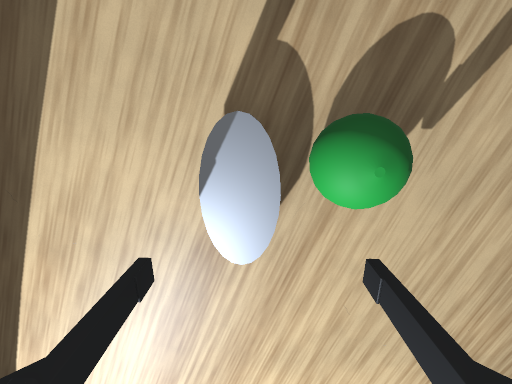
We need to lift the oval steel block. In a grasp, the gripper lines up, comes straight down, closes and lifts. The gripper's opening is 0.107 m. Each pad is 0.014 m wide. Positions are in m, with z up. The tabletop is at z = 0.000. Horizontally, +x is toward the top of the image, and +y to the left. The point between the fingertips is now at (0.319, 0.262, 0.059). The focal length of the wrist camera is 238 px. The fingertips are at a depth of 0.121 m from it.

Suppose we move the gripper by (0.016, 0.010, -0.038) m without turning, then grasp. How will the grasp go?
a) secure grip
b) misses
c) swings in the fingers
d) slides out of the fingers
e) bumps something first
a

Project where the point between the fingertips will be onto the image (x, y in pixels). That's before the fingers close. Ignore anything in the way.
(241, 211)

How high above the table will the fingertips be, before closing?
0.020 m

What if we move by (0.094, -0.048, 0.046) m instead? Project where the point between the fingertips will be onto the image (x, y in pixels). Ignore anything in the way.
(495, 12)
